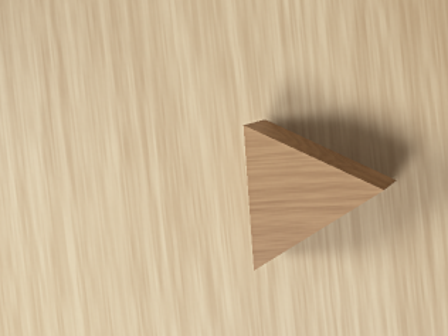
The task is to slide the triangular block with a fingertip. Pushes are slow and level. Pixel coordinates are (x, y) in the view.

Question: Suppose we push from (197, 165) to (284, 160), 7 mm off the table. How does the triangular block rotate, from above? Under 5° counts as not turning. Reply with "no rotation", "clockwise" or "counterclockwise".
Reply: clockwise
